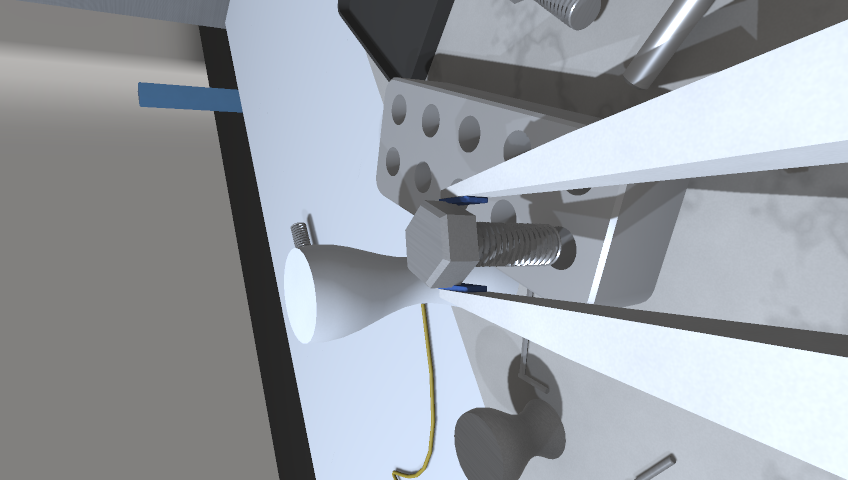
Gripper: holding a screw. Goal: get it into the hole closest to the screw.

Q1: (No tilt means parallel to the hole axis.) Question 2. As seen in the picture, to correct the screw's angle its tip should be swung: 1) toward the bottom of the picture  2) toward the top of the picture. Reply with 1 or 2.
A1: 2
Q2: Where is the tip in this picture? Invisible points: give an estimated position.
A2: (547, 245)
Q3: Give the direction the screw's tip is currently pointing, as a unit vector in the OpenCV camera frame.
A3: [0.85, 0.01, 0.52]
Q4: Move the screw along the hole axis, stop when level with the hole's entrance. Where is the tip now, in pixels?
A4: (556, 244)
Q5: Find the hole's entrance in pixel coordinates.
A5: (559, 248)
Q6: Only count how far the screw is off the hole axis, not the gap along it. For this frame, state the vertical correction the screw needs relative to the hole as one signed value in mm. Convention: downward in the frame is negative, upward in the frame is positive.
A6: -1.7 mm
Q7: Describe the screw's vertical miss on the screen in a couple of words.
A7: Too far up
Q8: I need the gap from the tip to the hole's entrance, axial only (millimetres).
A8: 4.9 mm
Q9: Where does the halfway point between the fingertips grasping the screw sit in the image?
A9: (448, 243)
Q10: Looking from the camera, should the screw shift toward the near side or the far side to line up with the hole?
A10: Near side
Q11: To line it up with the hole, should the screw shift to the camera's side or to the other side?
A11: the camera's side
